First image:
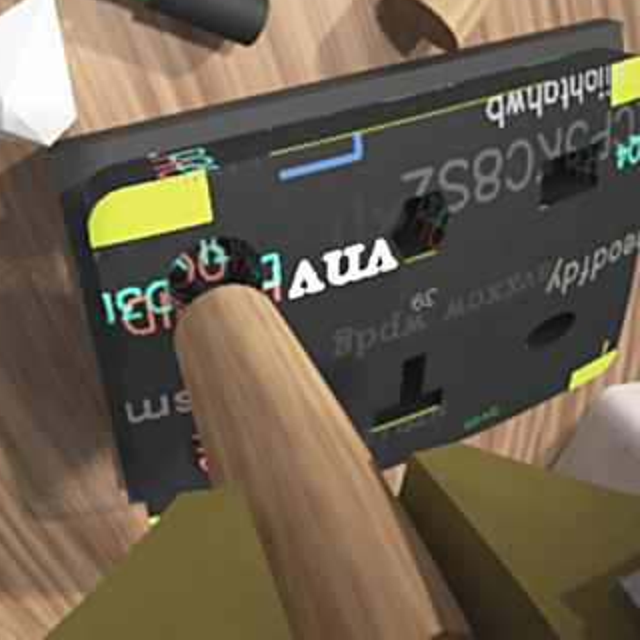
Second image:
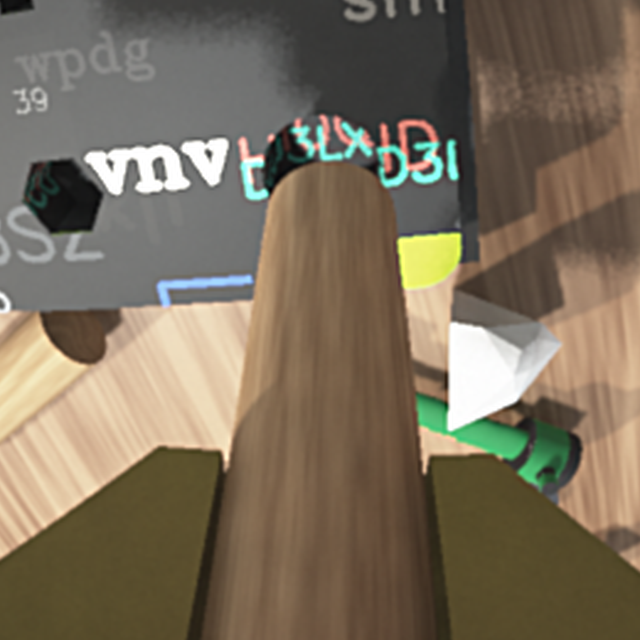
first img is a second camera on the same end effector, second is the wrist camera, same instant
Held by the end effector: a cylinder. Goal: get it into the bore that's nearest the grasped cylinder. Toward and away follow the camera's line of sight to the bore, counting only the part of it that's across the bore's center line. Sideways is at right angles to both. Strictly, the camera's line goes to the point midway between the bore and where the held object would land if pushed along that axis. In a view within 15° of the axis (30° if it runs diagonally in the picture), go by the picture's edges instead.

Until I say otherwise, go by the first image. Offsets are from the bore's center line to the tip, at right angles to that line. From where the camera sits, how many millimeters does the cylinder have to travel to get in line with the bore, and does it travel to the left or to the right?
2.3 mm, to the right
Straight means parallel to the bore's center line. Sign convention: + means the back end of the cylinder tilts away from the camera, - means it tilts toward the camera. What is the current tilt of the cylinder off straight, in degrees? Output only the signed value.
-6
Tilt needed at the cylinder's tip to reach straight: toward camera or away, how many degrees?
Toward, 6°
